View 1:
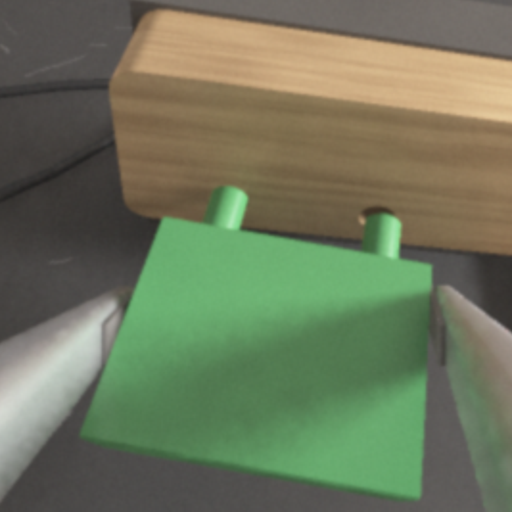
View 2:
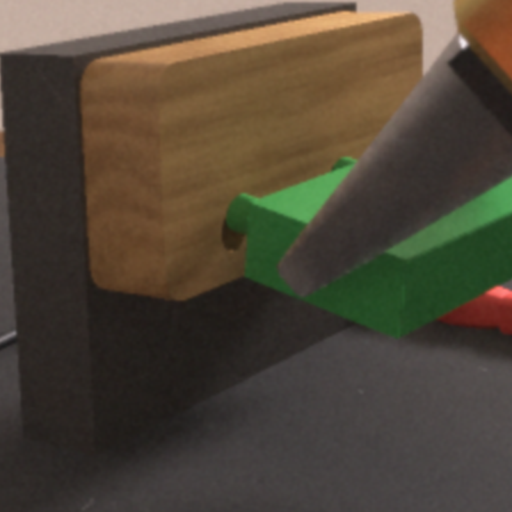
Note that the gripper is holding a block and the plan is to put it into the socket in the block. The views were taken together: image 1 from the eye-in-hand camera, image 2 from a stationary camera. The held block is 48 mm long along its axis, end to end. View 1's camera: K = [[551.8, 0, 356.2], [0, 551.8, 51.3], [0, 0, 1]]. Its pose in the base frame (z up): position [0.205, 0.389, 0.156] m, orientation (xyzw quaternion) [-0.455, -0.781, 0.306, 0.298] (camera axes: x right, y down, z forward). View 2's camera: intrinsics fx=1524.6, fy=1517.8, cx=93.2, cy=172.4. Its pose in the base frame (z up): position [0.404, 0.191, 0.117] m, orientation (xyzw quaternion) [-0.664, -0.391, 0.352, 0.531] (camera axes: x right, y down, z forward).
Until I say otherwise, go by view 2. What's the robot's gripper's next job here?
Swing the block's back end 12 deg up in the image and 3 deg away from the camera, pivoting on its leading end. Twist it 4 deg clockwise, as seen from its back end. Shift the block 5.2 mm down in the image and 1.3 mm away from the camera. Then guide it straight in.
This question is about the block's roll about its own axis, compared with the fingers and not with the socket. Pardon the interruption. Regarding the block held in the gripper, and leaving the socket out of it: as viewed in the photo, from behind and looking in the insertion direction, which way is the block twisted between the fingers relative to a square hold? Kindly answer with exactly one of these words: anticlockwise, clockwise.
clockwise
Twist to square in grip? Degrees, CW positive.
-6°
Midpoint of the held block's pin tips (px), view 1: (306, 206)
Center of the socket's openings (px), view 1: (304, 209)
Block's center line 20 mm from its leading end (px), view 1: (287, 299)
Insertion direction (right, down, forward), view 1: [0.00, -0.65, 0.76]
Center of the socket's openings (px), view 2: (278, 214)
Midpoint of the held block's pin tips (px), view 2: (289, 191)
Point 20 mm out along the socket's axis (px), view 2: (360, 223)
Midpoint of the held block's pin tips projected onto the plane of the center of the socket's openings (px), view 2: (277, 190)
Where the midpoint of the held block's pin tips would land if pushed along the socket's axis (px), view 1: (307, 195)
